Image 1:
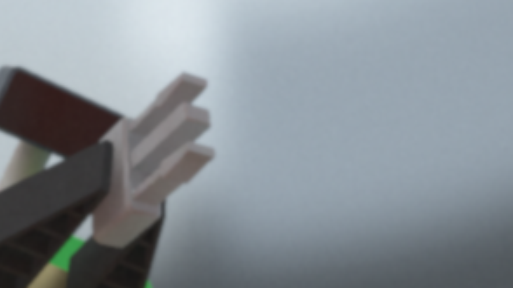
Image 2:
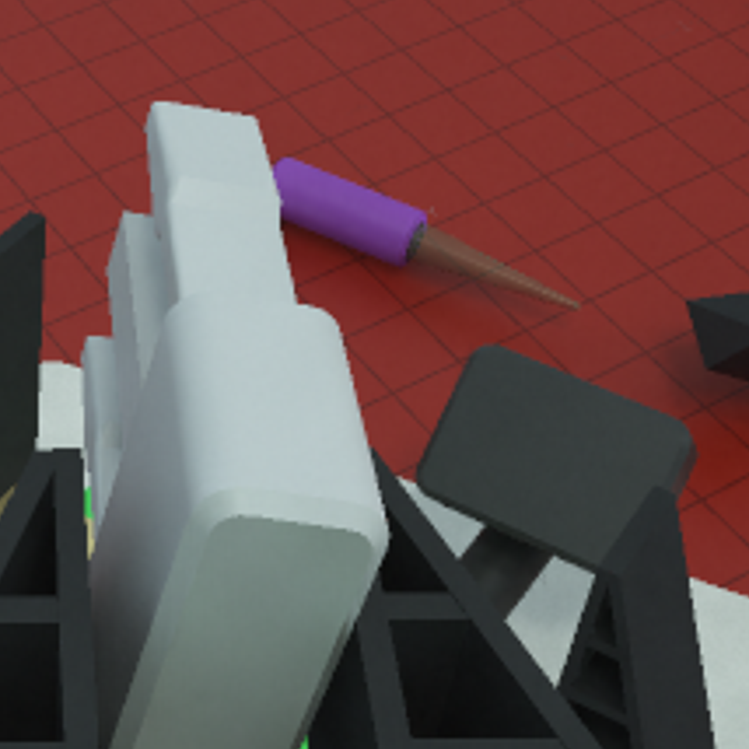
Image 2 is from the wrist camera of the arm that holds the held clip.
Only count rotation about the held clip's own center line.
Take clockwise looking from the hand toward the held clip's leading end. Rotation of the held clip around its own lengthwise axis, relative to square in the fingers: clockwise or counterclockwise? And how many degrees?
12 degrees clockwise

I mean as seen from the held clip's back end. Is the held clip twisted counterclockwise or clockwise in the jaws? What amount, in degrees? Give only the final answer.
12 degrees clockwise

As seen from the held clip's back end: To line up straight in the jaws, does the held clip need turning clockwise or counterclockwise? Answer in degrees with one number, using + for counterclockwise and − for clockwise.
12

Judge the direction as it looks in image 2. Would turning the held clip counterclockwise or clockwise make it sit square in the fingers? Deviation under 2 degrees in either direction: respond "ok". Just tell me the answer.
counterclockwise

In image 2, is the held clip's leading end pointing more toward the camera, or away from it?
away
